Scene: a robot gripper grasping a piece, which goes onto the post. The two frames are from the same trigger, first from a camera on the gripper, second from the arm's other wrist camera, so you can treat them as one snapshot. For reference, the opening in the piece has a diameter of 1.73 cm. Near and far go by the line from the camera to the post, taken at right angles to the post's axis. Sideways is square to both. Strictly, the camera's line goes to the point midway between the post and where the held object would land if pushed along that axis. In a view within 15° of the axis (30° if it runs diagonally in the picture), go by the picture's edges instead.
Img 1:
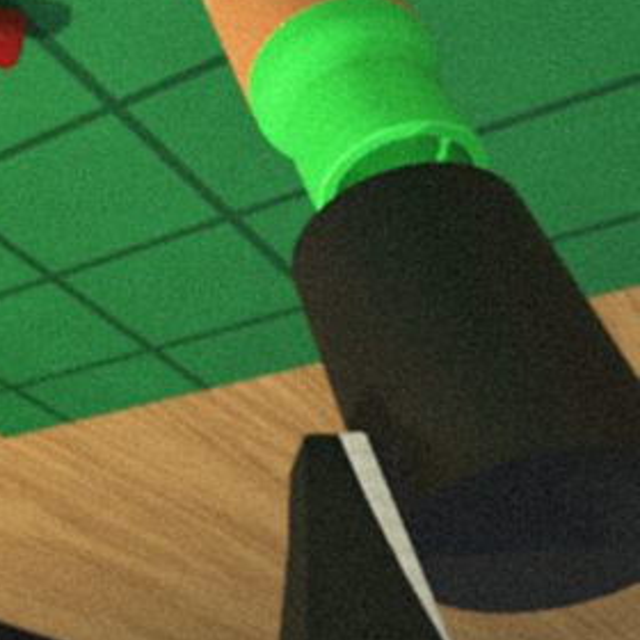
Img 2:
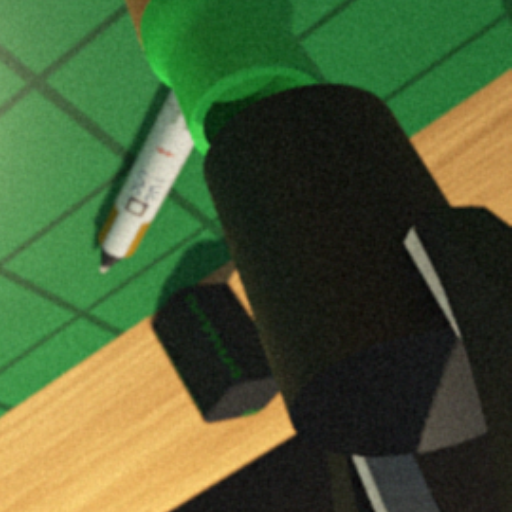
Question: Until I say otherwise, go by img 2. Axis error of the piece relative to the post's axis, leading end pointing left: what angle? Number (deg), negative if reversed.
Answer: -1
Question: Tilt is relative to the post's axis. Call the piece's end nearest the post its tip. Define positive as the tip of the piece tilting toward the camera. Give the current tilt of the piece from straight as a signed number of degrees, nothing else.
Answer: 2
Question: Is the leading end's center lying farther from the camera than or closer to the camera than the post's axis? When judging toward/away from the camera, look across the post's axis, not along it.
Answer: Farther
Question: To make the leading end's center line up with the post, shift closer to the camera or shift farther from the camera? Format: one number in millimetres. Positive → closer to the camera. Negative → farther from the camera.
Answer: 2.2
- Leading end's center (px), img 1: (405, 248)
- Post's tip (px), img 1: (403, 189)
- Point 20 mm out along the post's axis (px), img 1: (488, 339)
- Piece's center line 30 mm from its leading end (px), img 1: (537, 516)
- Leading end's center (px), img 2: (297, 152)
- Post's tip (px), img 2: (259, 118)
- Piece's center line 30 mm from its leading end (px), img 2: (406, 381)
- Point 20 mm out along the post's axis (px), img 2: (318, 243)
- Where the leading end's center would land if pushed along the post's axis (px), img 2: (282, 123)
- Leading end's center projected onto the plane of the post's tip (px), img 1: (386, 212)
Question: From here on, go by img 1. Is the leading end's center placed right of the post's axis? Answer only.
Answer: No
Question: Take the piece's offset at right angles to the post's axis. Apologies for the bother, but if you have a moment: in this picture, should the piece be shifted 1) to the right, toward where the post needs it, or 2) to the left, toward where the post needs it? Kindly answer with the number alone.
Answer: 1
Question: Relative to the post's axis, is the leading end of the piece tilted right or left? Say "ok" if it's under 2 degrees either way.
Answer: ok
